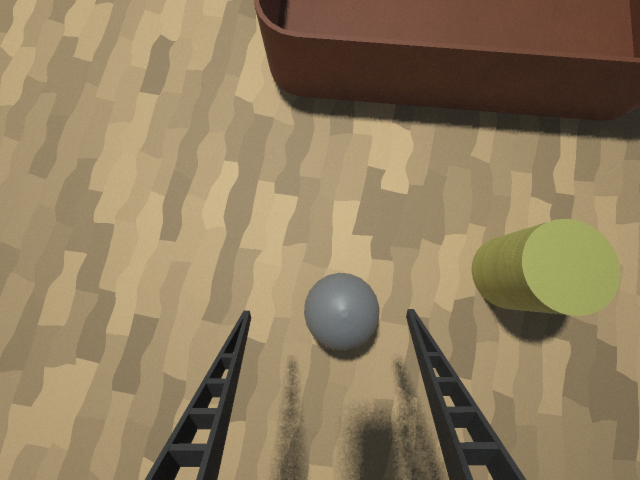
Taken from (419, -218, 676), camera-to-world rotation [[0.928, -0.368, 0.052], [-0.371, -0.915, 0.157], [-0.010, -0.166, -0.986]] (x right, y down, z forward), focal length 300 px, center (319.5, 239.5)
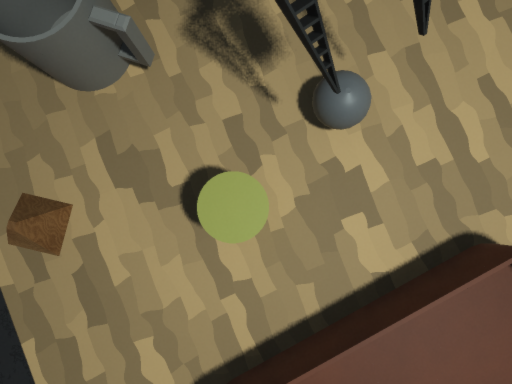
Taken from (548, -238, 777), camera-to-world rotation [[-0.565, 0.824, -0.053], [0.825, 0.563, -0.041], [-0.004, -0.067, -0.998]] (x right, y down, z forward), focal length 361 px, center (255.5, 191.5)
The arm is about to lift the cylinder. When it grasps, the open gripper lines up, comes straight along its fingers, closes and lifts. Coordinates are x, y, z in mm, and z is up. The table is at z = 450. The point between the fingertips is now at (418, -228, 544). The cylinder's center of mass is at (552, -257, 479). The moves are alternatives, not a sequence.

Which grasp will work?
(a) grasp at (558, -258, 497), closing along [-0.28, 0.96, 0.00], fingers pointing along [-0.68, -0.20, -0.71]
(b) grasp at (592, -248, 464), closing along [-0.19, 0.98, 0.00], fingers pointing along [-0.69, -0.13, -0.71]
(a)
